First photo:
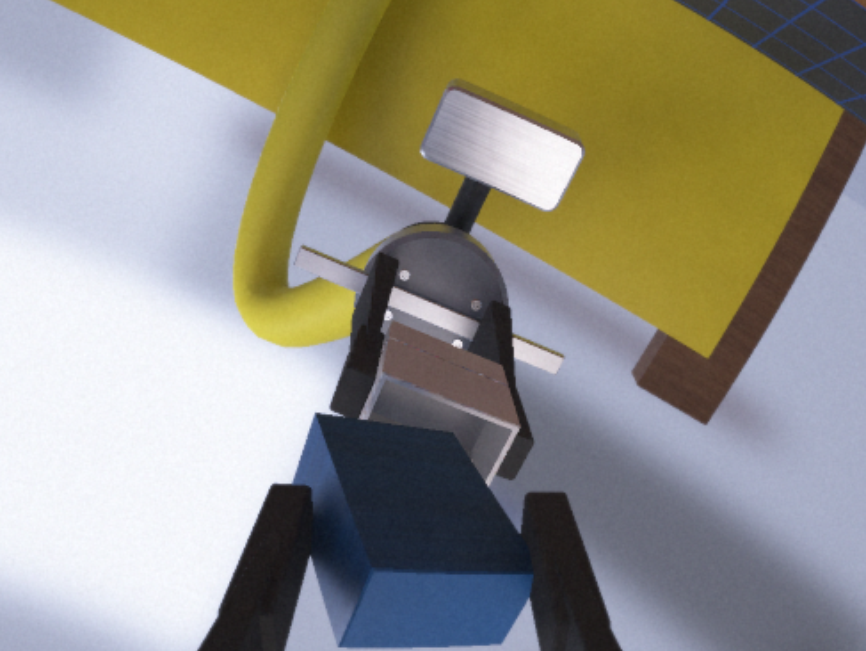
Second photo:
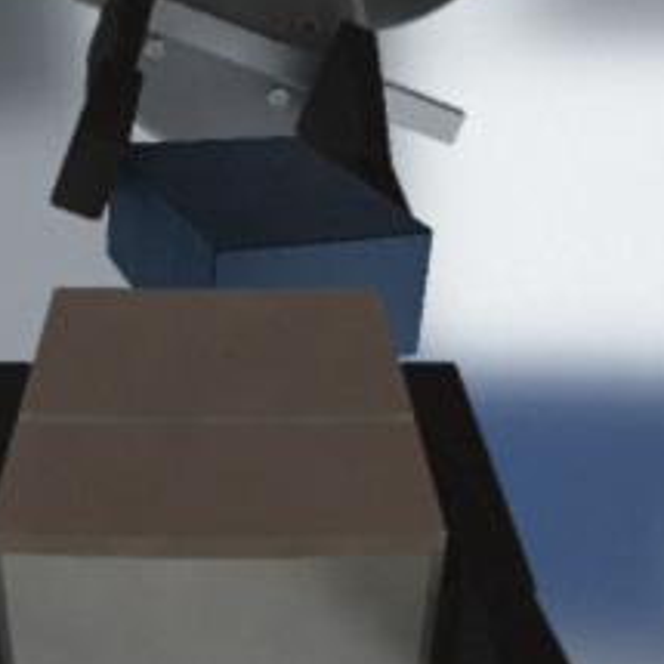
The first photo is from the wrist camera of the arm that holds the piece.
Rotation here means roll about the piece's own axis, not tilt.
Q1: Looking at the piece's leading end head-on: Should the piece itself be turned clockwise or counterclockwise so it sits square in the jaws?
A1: Clockwise
